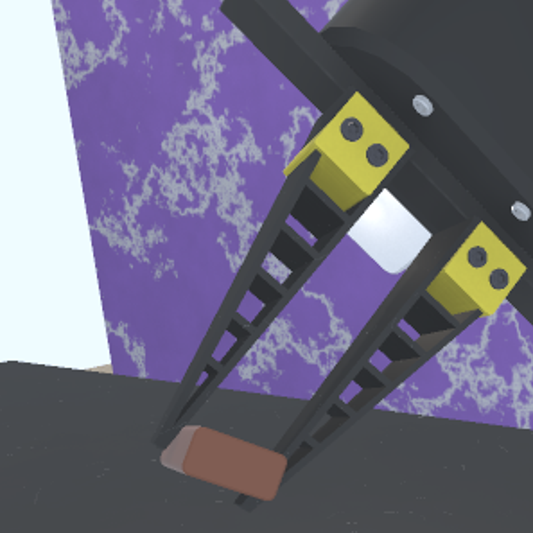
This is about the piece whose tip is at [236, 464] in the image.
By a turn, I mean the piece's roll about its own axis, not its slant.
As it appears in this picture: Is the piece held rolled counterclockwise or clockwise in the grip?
counterclockwise
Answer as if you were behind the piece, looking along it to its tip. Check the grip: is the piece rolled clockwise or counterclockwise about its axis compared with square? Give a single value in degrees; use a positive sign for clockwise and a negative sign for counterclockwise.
18.1
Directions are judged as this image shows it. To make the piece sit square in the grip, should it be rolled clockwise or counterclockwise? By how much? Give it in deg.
clockwise, 18.1 deg
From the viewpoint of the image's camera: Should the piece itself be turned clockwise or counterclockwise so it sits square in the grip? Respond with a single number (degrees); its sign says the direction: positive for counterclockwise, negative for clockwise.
-18.1
